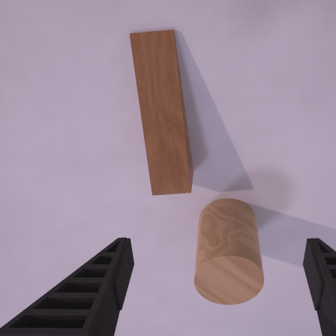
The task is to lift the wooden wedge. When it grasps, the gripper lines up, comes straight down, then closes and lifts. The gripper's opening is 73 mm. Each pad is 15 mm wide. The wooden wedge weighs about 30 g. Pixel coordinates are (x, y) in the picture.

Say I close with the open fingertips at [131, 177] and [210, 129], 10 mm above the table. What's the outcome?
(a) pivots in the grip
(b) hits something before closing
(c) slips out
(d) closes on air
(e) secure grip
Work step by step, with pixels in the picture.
Way in: clear.
The fingers overlap it by 19 mm from their tips.
Width at the pads: 40 mm
Once gripped, the pads press on it about 5° from head-on.
Weight: about 30 g
Center of mass: [166, 133], 18 mm horizontally from the middle of where it's gripped
The pads can hold that.
Answer: e
